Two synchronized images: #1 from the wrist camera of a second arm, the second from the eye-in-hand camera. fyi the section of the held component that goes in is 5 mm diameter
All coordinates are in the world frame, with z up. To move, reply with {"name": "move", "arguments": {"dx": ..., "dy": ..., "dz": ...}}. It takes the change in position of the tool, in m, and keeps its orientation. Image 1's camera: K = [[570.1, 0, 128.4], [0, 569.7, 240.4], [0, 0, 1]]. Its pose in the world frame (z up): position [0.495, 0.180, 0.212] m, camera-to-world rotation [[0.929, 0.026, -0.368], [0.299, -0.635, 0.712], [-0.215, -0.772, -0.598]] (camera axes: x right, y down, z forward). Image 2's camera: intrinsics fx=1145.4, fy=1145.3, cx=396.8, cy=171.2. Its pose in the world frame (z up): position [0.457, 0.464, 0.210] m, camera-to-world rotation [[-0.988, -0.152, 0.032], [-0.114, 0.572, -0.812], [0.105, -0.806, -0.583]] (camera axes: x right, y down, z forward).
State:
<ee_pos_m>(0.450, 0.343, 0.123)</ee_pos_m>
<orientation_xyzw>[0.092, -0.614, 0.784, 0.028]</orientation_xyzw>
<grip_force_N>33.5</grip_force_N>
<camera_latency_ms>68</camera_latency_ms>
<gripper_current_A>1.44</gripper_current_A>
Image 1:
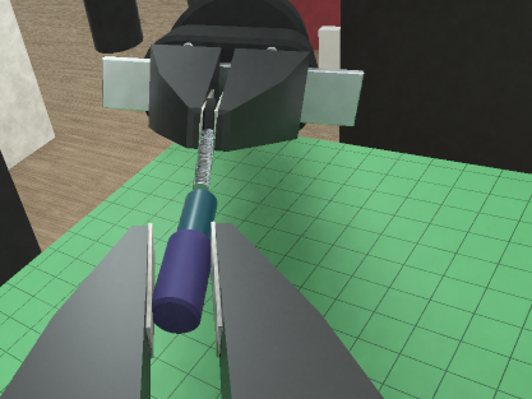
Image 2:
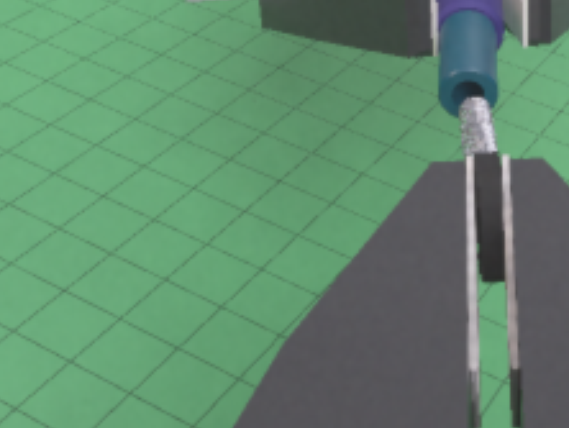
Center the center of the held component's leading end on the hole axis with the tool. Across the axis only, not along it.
{"name": "move", "arguments": {"dx": 0.001, "dy": 0.000, "dz": -0.001}}
